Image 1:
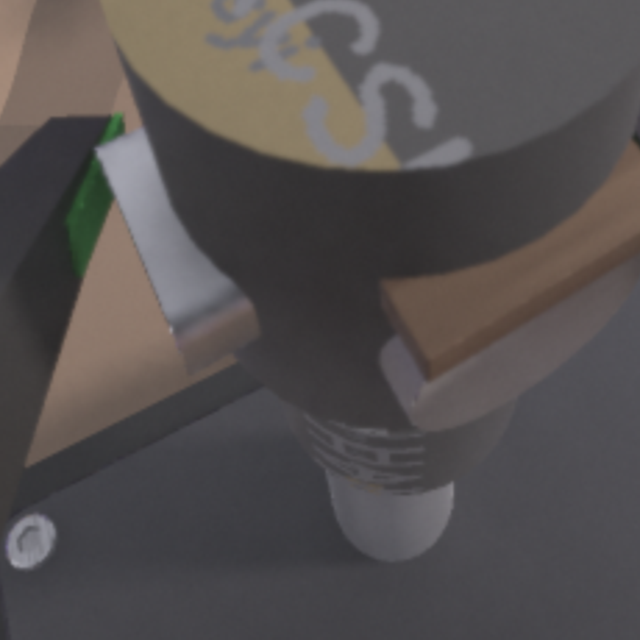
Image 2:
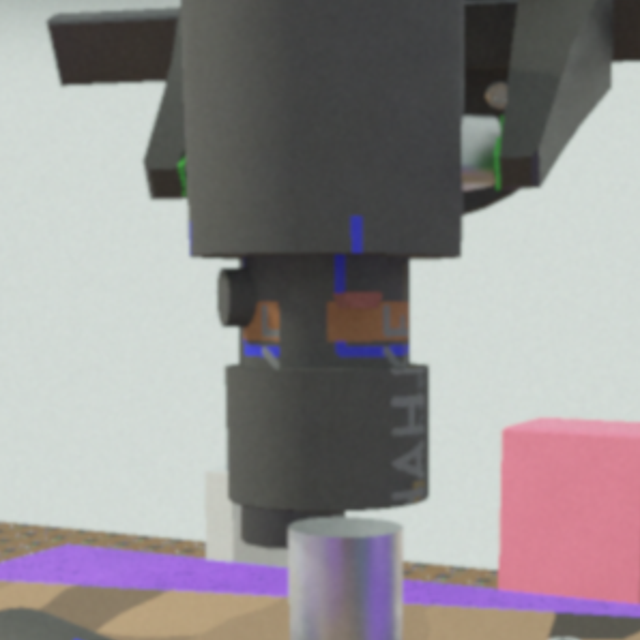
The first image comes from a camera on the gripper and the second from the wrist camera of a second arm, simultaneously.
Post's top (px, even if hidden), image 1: (386, 411)
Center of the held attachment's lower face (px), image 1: (398, 360)
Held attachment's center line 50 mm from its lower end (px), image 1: (391, 116)
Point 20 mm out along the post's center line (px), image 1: (379, 339)
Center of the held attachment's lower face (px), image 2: (329, 497)
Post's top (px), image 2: (346, 526)
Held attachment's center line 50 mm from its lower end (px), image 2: (325, 134)
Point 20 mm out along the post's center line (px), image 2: (346, 389)
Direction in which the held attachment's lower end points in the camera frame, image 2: [0.00, 0.98, 0.18]
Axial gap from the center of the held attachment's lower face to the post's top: 5 mm
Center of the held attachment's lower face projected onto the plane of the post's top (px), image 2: (329, 531)
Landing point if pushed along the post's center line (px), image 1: (399, 376)
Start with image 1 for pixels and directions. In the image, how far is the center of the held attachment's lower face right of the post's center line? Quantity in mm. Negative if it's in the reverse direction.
+2
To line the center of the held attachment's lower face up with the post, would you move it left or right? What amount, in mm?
Left, 2 mm
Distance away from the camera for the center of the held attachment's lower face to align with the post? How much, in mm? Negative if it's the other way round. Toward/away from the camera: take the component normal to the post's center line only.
-4
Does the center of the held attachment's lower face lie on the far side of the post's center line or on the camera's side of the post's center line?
Far side
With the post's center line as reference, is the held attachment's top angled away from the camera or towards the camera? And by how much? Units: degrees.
Towards, 1°
